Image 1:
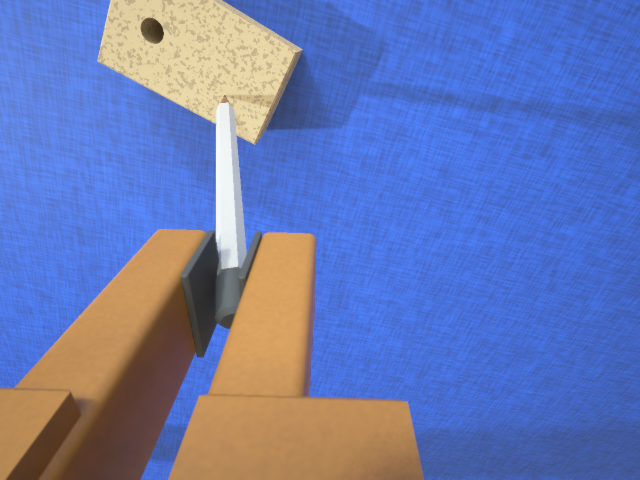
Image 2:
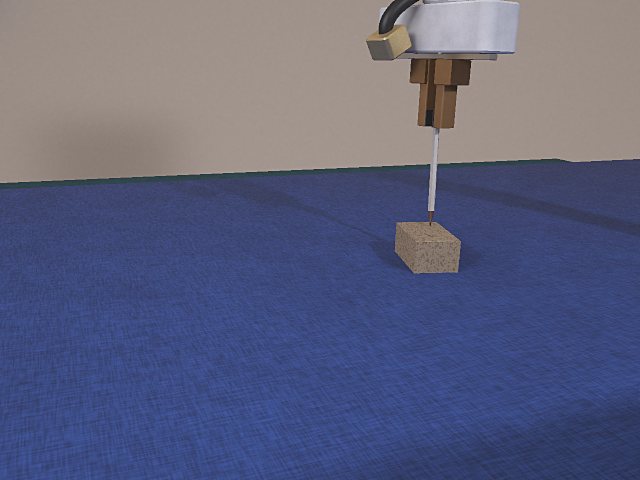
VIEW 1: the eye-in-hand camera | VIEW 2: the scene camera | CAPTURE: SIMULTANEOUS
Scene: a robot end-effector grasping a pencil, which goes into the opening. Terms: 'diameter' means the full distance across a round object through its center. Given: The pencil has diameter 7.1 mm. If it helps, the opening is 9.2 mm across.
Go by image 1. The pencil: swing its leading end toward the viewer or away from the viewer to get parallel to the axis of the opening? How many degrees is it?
toward, 11°
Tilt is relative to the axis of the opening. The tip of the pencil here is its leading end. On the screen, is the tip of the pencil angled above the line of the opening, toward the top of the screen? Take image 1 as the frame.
Yes
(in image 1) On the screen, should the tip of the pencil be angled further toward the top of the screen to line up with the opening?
No
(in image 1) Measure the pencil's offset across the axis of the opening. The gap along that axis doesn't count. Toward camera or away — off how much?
22 mm toward the camera.
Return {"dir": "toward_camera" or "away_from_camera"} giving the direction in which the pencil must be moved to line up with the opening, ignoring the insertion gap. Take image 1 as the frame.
{"dir": "away_from_camera"}
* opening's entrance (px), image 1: [152, 30]
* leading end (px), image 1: [224, 95]
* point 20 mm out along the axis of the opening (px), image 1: [127, 30]
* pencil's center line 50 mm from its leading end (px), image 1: [227, 152]
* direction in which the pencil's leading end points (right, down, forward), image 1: [-0.22, -0.66, 0.72]
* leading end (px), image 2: [430, 226]
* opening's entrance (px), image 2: [432, 235]
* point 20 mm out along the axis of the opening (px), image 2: [434, 215]
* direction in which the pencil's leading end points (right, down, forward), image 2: [-0.07, 1.00, -0.05]
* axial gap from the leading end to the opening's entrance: 0 mm
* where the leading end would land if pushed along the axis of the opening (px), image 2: [430, 226]
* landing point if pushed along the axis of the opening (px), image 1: [224, 95]
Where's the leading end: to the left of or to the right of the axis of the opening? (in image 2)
left
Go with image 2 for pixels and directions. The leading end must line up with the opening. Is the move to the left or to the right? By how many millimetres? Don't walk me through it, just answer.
right, 3 mm
